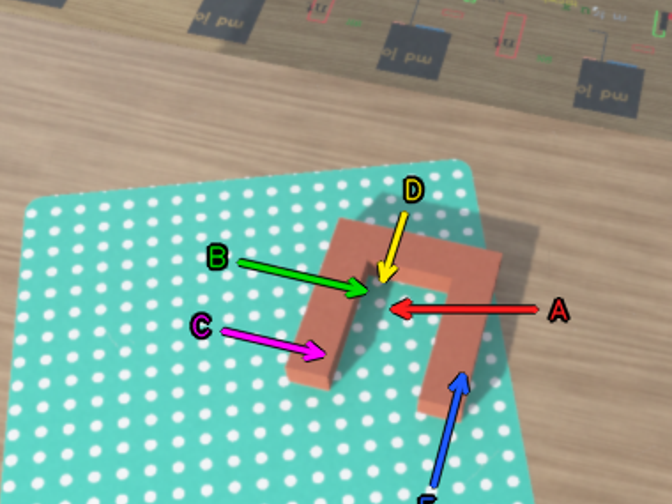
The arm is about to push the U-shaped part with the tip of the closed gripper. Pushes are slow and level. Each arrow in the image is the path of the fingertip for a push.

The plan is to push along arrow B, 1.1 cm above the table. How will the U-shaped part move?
It slides along with almost no turn.
